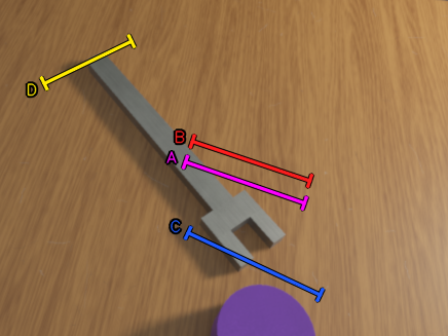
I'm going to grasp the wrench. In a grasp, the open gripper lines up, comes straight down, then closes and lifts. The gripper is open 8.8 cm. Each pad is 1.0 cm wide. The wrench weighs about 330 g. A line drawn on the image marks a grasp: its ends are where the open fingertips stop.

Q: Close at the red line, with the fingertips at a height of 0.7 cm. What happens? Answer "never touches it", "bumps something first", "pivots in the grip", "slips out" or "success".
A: bumps something first
